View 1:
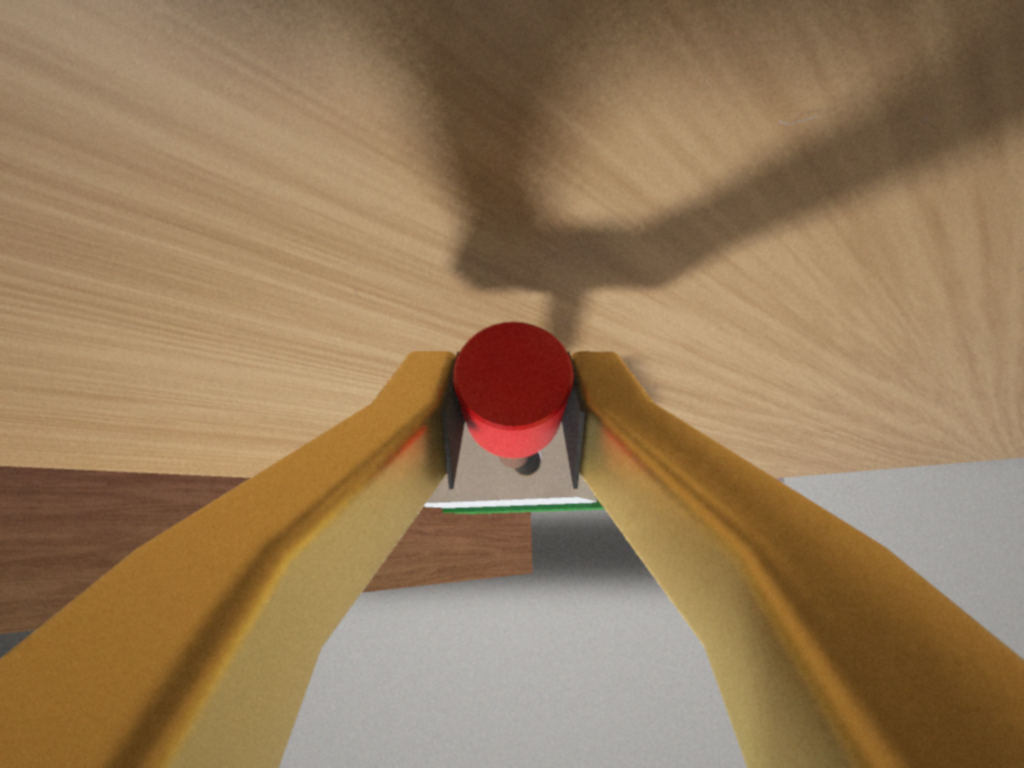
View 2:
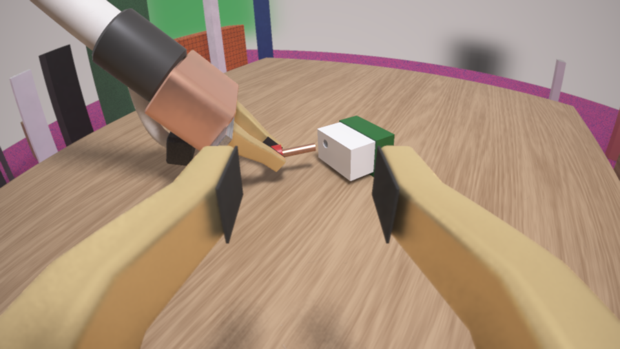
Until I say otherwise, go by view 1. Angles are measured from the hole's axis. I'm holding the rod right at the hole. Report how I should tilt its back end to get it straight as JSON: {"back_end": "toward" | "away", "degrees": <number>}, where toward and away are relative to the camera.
{"back_end": "away", "degrees": 17.5}
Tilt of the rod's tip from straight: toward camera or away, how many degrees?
Away, 17.5°
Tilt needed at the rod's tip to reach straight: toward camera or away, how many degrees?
Toward, 17.5°
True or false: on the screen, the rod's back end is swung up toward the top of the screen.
True
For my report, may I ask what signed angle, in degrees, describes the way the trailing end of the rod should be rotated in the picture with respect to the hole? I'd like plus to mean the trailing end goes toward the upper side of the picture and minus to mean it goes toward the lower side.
-13.2°
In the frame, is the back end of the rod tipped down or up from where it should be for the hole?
up
